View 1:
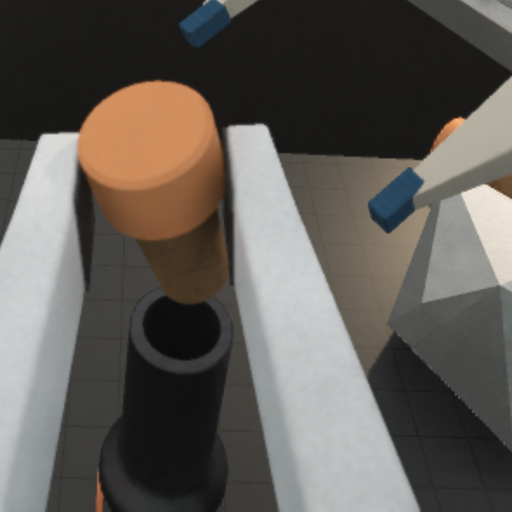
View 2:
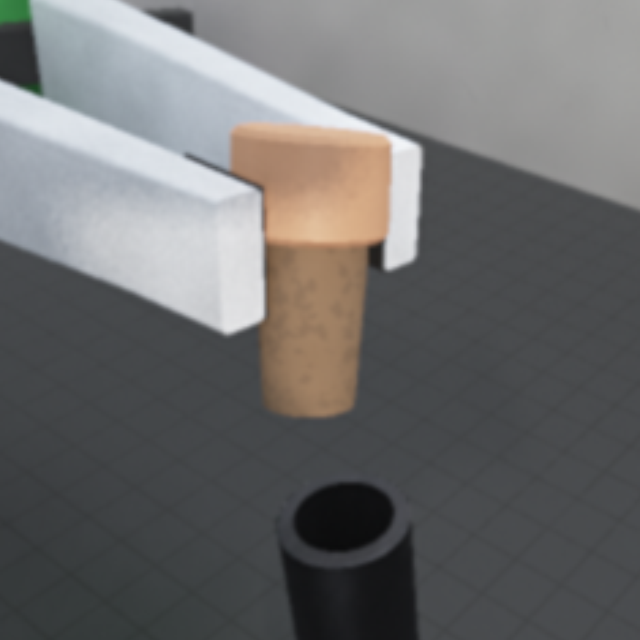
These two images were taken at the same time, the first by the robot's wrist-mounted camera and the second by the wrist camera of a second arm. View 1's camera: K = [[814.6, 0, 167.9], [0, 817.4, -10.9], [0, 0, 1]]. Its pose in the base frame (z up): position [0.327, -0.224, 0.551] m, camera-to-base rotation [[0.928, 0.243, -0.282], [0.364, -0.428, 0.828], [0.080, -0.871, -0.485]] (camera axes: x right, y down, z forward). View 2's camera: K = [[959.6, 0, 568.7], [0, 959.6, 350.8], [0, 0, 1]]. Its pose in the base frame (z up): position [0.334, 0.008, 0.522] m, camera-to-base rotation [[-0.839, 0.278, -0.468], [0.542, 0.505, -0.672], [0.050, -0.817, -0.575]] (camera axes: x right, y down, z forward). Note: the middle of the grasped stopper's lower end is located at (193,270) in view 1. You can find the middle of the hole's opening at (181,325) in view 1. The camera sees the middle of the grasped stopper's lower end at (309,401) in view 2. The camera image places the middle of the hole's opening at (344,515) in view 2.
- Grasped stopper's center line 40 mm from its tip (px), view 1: (146,137)
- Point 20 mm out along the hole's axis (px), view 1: (190,259)
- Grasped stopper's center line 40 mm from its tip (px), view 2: (313,147)
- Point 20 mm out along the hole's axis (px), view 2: (333,425)
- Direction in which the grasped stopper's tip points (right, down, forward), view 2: [-0.09, 0.96, 0.27]
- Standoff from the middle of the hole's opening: 22.4 mm
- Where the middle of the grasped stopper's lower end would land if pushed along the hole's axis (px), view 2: (322,503)
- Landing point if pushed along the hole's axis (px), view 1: (183,345)

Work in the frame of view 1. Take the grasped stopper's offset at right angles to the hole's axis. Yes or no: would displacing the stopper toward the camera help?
No

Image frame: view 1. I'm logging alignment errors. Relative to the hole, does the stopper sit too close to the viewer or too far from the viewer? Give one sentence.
It sits too close to the viewer.

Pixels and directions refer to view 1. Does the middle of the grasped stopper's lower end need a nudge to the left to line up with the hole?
Yes

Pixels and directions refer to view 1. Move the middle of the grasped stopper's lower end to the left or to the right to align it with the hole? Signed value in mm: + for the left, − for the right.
0.9

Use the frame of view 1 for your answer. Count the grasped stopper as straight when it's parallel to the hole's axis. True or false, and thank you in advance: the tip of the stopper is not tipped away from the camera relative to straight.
False

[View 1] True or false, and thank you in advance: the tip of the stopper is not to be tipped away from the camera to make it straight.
True

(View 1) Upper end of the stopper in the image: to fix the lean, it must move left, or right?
right

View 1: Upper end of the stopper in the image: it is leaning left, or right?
left

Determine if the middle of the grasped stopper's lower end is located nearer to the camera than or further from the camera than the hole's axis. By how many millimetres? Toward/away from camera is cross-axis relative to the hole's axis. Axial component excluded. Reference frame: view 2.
Further, 3.8 mm

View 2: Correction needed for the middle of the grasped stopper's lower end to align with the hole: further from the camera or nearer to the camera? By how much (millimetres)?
Nearer, 3.8 mm
